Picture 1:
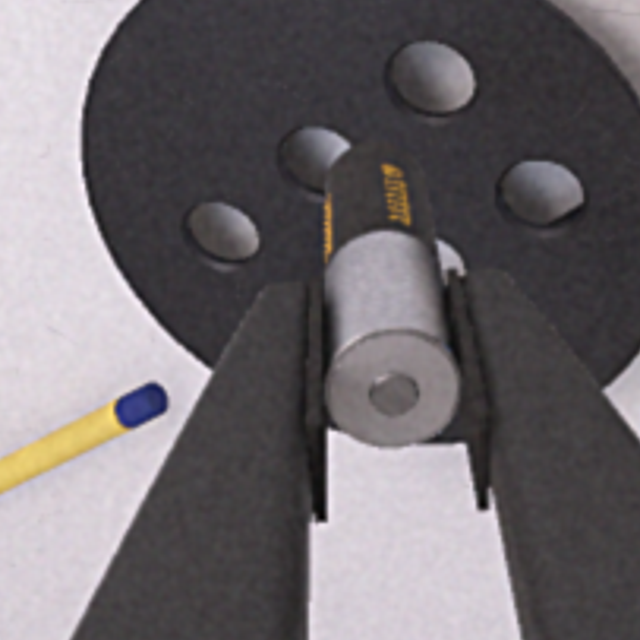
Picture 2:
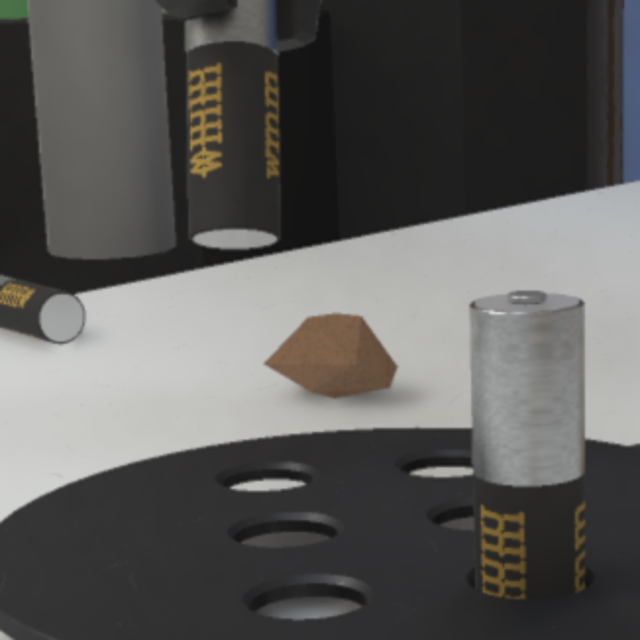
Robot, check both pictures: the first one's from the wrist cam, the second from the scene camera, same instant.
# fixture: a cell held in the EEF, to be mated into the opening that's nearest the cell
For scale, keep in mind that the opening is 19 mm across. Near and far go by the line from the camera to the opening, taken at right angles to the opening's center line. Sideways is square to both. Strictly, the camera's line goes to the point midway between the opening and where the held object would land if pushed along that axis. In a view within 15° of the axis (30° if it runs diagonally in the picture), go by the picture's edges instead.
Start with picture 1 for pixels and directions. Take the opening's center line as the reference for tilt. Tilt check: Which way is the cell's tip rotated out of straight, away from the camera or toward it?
The tip is rotated 17° away from the camera.
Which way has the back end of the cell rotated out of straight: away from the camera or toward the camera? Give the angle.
Toward the camera, 17°
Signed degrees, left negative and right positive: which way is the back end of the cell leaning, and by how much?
+12°
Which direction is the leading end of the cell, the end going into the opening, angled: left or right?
left
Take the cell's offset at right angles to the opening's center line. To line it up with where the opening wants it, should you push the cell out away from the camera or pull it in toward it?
Push out
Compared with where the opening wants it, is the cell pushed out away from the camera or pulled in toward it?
Pulled in
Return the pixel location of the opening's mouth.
(430, 83)
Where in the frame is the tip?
(375, 186)
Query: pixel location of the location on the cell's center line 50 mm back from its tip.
(388, 330)
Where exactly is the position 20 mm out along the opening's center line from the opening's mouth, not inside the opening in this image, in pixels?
(408, 131)
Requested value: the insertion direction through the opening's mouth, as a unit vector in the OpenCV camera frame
[0.23, -0.49, 0.84]
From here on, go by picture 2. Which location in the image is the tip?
(235, 239)
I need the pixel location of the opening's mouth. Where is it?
(267, 475)
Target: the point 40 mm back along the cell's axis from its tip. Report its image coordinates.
(231, 42)
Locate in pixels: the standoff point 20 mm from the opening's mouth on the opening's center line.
(262, 379)
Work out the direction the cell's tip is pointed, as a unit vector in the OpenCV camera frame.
[0.02, 1.00, -0.09]
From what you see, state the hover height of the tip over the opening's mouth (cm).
4.8 cm
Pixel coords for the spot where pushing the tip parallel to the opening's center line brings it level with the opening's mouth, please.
(248, 471)
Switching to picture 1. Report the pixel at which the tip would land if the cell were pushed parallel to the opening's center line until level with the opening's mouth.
(432, 61)
